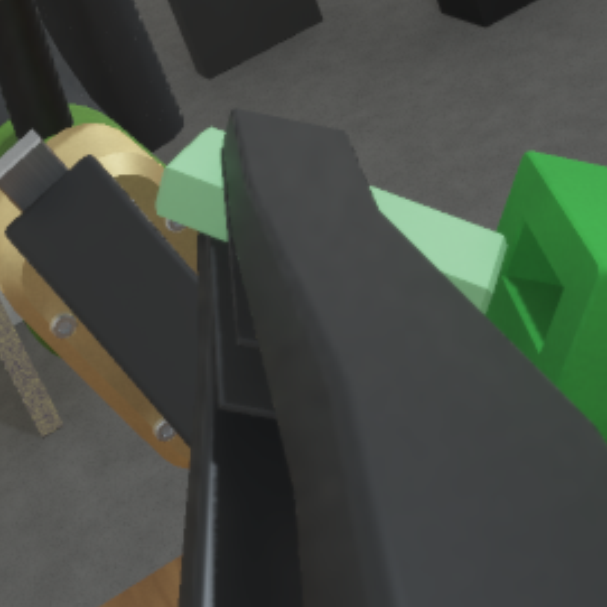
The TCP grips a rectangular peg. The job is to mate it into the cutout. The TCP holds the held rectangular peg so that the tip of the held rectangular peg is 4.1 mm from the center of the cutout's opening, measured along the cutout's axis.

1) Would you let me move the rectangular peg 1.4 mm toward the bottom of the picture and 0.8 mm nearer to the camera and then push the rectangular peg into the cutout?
Not yet. That move goes the wrong way. Swing the rectangular peg's tail end 10° toward the bottom of the picture and 20° nearer to the camera, pivoting on its tip. Move the rectangular peg 1.4 mm toward the top of the picture and 0.8 mm nearer to the camera. Then push it straight in.

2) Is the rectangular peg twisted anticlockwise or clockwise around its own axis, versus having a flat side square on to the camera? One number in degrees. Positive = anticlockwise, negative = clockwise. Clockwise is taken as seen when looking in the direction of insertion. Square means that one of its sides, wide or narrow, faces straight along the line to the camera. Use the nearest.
-27
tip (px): x=493, y=286
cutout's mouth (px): x=530, y=281
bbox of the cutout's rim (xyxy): [502, 219, 561, 348]
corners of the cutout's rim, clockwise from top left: x=522, y=219, x=561, y=289, x=539, y=348, x=502, y=274
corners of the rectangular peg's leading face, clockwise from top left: x=507, y=245, x=492, y=294, x=479, y=330, x=494, y=279
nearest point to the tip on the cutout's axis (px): x=498, y=275
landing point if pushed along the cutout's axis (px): x=526, y=293
